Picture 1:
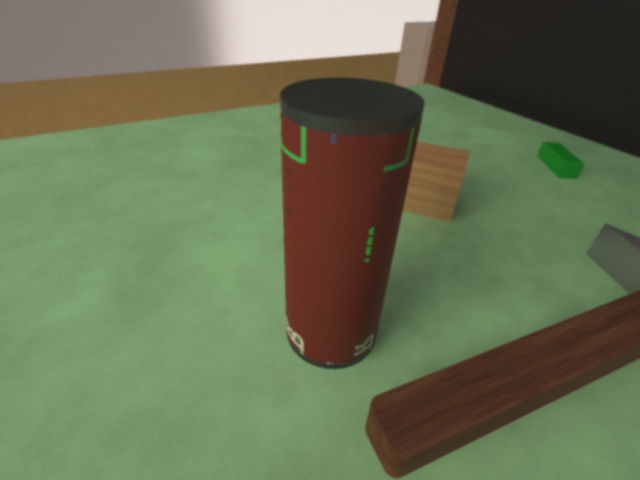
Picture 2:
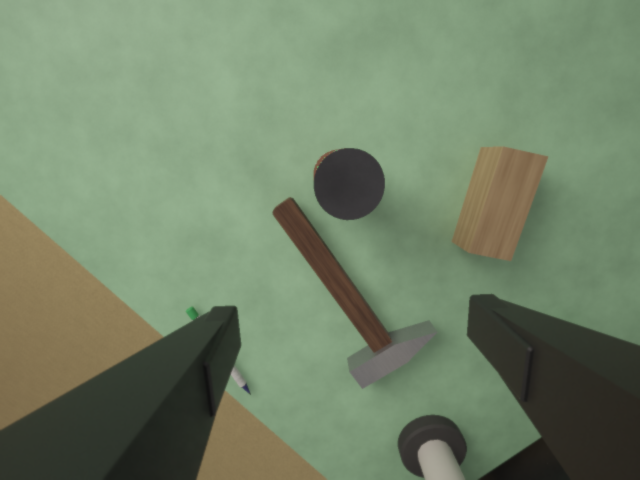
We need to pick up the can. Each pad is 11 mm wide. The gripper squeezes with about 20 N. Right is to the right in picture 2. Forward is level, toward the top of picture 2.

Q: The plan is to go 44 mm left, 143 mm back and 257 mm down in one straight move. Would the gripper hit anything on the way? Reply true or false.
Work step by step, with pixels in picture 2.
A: Path of the gripper's tip: [353, 321] to [285, 327]
Height above the table: 294 mm to 37 mm
Nothing is in the way.
Answer: false
